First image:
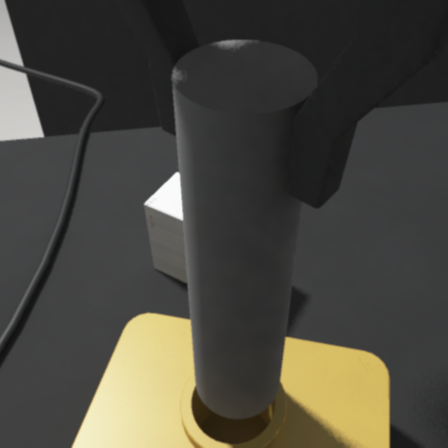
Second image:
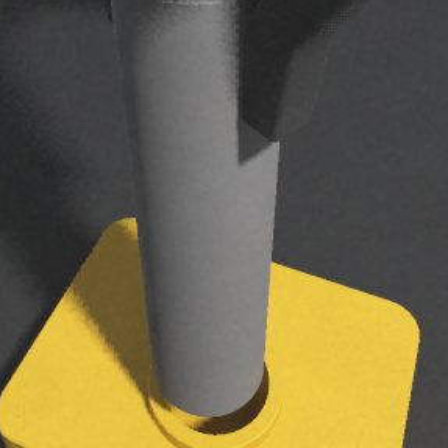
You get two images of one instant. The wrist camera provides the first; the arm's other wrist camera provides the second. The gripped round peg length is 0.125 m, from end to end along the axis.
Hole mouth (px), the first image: x=233, y=400
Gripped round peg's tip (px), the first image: x=237, y=376
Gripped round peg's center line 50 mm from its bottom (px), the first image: x=239, y=291
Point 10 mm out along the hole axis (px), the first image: x=232, y=386
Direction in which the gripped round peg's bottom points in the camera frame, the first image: [-0.02, 0.77, 0.64]
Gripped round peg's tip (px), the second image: x=208, y=361
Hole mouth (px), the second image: x=215, y=378
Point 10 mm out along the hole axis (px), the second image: x=215, y=361
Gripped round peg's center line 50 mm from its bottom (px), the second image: x=205, y=245
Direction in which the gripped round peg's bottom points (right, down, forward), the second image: [0.02, 0.79, 0.61]
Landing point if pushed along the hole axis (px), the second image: x=208, y=385
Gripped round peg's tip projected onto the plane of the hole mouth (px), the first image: x=238, y=394
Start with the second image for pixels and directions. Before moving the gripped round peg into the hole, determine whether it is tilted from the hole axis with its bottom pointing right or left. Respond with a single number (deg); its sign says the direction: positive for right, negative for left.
1
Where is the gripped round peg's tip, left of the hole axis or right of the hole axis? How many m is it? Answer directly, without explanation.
Left, 0.002 m
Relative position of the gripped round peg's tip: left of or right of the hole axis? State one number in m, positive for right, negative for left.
-0.002
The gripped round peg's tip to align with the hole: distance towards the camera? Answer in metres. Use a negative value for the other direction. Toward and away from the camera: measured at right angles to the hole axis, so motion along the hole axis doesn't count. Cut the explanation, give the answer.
-0.002
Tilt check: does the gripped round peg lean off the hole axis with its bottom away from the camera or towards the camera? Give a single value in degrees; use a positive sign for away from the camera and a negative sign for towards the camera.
-1
